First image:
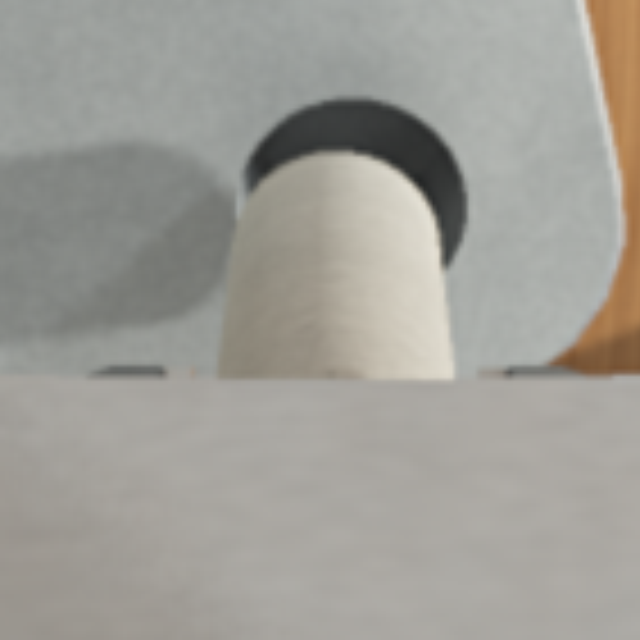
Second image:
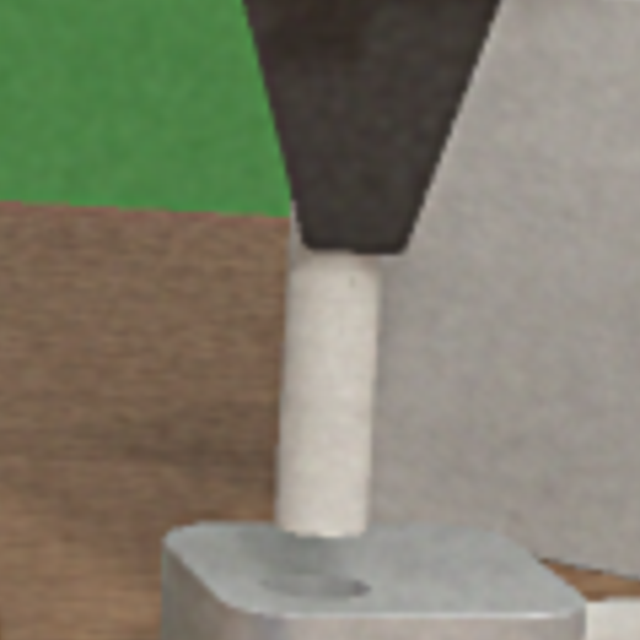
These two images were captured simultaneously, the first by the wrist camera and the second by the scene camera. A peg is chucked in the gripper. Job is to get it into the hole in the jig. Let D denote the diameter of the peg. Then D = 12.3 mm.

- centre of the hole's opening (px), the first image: (352, 209)
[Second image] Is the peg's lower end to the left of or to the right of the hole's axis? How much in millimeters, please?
0.1 mm right
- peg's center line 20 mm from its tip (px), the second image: (328, 375)
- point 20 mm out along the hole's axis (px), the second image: (324, 437)
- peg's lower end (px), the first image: (335, 250)
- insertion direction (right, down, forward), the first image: [0.00, -0.15, 0.99]
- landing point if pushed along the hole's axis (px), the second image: (317, 584)
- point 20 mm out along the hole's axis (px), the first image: (354, 329)
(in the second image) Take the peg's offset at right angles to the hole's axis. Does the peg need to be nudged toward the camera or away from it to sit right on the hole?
Toward it
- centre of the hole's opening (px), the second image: (316, 586)
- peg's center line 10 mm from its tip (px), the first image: (335, 312)
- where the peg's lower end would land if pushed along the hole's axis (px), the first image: (335, 206)
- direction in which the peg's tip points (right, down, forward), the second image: [-0.06, 0.96, 0.27]
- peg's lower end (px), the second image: (320, 525)
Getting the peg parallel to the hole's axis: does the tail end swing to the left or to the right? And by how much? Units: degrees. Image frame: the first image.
0.0 deg
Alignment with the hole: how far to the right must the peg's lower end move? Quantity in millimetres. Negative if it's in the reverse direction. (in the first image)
1.0
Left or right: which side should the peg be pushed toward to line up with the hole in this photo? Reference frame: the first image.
right
